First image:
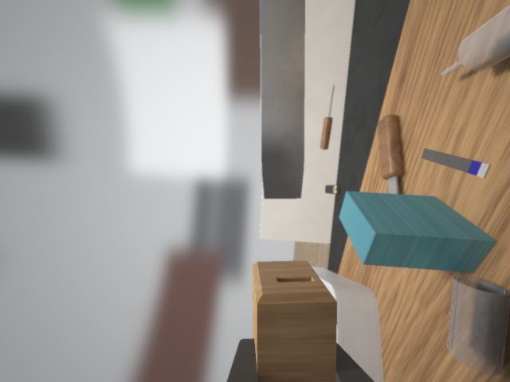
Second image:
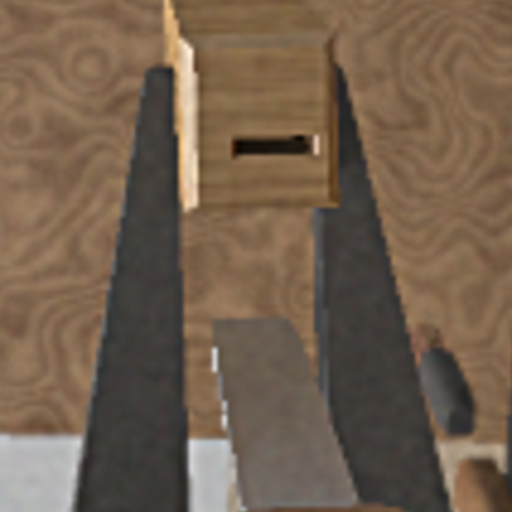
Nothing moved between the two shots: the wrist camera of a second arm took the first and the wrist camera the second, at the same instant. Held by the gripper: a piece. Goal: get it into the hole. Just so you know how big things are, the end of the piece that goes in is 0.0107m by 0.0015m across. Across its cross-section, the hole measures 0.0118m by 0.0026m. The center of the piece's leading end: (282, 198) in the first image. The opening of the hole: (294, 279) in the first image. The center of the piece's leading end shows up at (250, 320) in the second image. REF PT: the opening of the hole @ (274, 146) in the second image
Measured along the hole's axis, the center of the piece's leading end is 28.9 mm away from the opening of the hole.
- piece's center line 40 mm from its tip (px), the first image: (282, 36)
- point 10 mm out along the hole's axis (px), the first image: (295, 249)
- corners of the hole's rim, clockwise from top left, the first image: (276, 277), (311, 276), (313, 280), (278, 281)
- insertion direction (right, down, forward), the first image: [0.01, 1.00, 0.06]
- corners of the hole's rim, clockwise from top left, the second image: (234, 139), (313, 136), (314, 153), (235, 156)
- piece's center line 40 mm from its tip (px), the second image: (293, 482)
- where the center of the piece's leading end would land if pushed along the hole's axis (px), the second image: (230, 245)
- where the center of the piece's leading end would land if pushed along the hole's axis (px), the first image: (282, 307)

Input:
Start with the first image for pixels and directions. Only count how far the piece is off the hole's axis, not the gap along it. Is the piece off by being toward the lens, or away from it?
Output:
Toward the lens, 16 mm.

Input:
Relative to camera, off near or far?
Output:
Near

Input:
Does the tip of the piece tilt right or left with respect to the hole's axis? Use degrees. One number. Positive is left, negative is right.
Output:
0.0

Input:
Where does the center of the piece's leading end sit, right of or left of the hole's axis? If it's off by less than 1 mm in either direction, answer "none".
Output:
left

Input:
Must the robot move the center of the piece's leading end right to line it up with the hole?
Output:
yes

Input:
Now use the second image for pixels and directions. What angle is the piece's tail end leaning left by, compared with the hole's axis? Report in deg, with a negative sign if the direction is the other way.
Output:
0.0
